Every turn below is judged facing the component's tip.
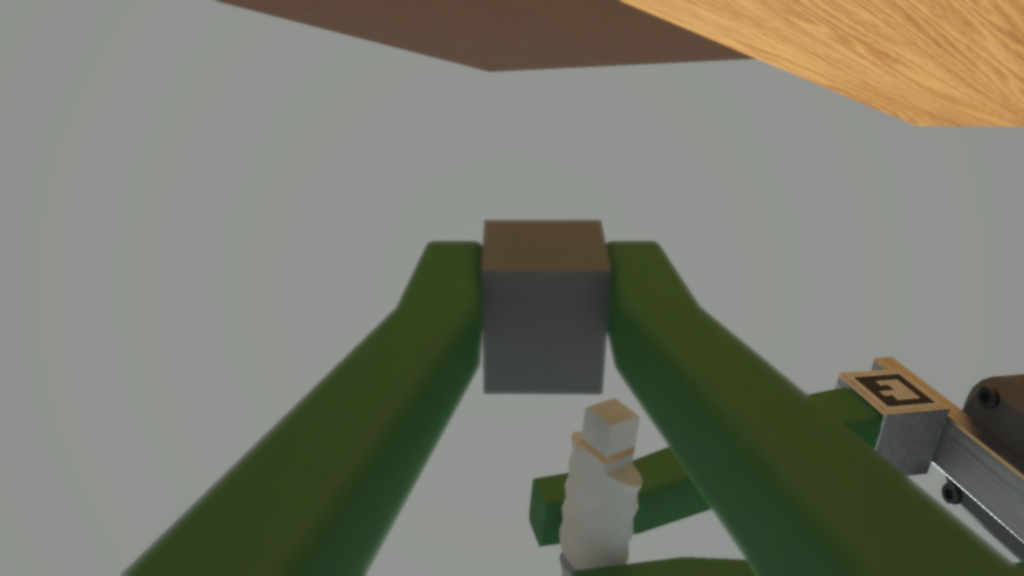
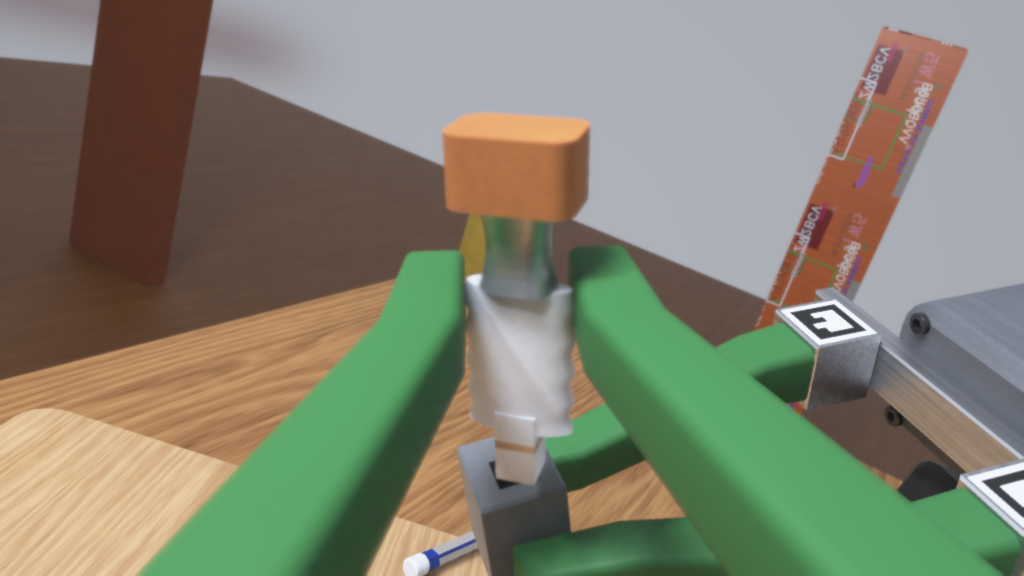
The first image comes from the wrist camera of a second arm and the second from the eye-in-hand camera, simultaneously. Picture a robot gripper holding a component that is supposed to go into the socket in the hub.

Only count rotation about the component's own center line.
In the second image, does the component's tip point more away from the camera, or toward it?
Away

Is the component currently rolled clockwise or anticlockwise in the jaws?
Anticlockwise

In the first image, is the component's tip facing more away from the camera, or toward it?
Toward

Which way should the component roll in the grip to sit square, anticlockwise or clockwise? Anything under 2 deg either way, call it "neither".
Clockwise
